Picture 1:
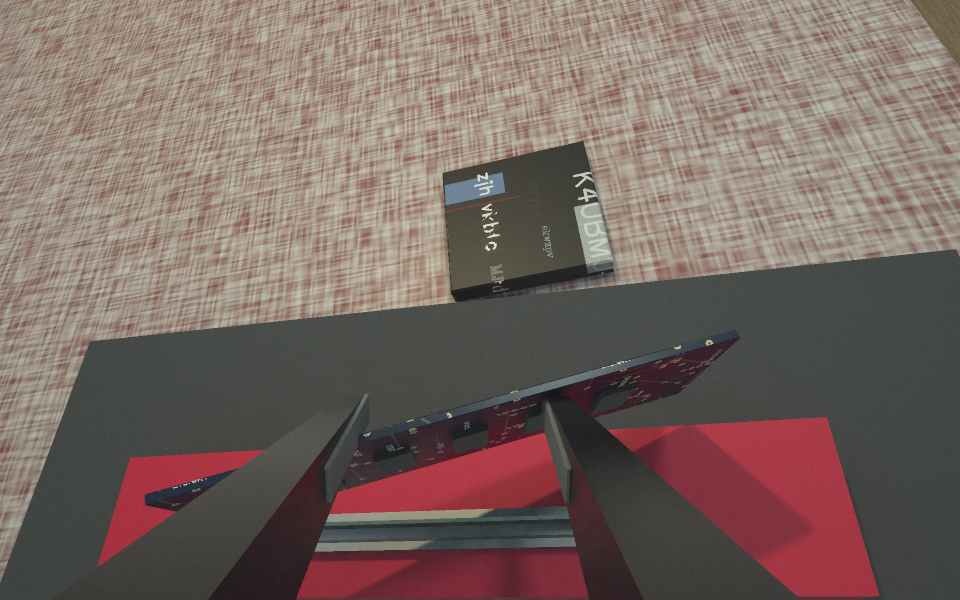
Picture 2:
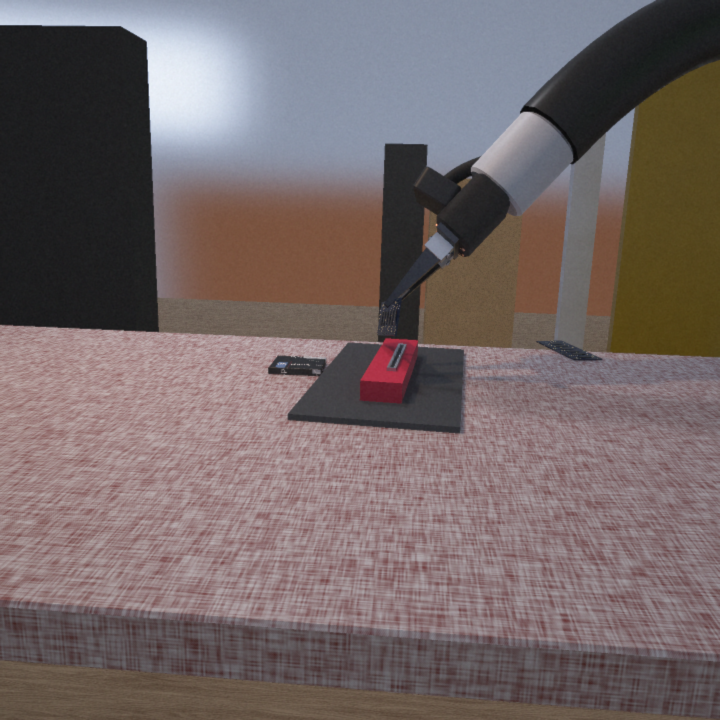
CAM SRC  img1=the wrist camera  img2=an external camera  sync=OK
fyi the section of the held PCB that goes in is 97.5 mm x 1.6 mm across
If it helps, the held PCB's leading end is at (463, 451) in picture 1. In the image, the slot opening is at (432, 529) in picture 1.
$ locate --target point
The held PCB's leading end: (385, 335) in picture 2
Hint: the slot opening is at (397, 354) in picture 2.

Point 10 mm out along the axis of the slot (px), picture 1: (418, 522)
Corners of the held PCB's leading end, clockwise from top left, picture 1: (243, 511), (664, 390), (667, 397), (244, 519)
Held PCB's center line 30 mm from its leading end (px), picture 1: (460, 418)
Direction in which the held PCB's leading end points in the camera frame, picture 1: [0.00, 0.43, 0.90]
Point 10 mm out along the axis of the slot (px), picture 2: (397, 344)
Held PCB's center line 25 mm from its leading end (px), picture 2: (389, 309)
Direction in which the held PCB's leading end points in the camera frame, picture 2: [-0.14, 0.99, 0.03]
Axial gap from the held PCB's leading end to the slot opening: 15.6 mm
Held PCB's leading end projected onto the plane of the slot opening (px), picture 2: (385, 351)
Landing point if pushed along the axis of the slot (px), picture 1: (480, 469)
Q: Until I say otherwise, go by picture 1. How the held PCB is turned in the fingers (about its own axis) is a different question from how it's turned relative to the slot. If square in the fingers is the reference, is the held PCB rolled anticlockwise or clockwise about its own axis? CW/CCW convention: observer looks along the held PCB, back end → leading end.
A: Anticlockwise
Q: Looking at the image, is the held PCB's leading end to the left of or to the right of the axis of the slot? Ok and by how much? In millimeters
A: Right, 11.2 mm
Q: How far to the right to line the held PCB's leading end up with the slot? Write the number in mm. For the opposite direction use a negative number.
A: -11.2
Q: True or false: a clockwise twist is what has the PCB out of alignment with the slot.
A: False
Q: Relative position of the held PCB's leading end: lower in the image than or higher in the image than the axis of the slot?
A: Higher
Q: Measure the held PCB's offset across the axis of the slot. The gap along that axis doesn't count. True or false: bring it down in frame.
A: True
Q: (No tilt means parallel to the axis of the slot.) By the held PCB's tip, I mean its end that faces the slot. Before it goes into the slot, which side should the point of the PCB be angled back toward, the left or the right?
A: It should be angled back toward the right.
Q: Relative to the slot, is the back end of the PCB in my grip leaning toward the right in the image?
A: Yes
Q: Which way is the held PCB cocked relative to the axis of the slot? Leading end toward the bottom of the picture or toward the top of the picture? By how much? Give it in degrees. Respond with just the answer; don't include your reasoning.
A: Up, 5°
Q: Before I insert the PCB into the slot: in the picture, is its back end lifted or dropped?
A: Dropped
